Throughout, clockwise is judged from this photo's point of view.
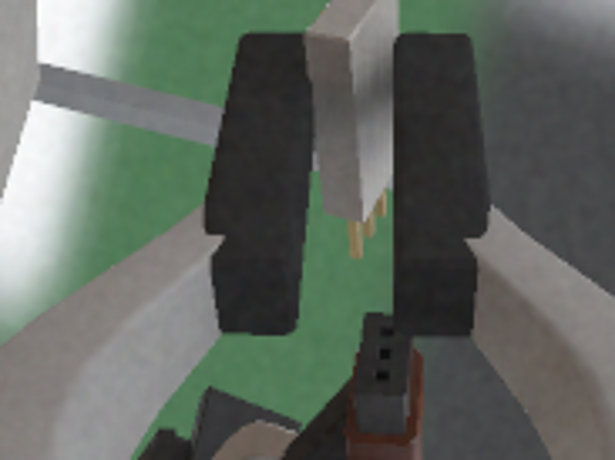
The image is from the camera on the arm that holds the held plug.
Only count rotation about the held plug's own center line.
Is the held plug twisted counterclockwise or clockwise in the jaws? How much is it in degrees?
21° clockwise
